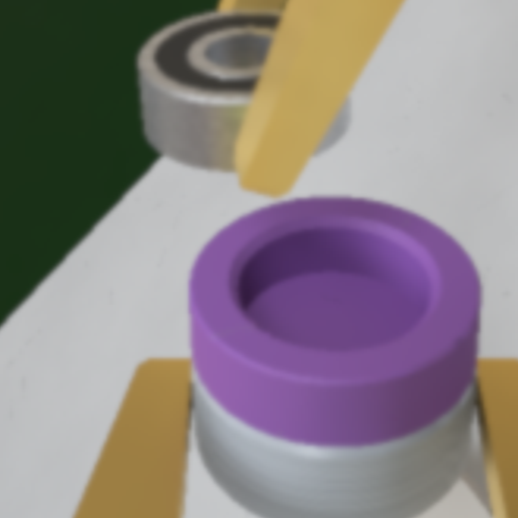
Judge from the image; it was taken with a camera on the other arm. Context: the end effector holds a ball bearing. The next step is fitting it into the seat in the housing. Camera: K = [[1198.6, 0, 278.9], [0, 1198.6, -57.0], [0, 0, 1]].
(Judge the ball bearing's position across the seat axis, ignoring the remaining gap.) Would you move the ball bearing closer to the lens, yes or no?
No
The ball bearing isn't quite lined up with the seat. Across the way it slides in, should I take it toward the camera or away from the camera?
away
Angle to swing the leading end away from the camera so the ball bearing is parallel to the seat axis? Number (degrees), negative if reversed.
1
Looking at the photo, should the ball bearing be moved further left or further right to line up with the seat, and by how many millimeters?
Further right, 10.0 mm
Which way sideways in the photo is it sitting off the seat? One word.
left
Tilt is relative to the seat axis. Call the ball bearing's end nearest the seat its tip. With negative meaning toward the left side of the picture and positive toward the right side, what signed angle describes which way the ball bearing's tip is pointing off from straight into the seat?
+2°
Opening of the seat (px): [334, 277]
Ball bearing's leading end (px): [248, 117]
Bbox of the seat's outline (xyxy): [237, 220, 431, 344]
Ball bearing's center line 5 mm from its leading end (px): [245, 77]
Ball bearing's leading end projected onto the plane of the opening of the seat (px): [251, 294]
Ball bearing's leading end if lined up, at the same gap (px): [336, 103]
